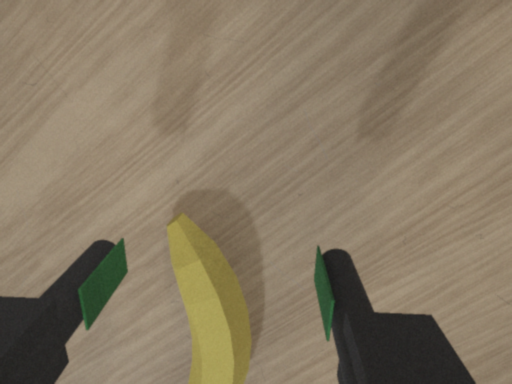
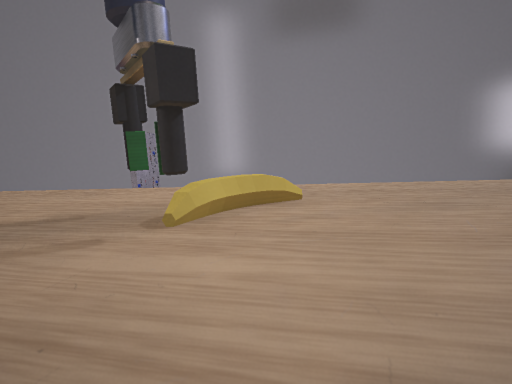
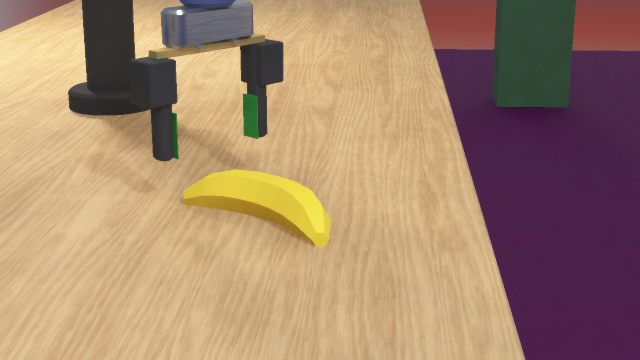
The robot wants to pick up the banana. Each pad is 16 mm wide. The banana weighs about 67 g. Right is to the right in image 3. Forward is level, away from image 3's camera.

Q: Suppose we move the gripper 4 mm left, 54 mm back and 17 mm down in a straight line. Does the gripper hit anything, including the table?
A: Yes
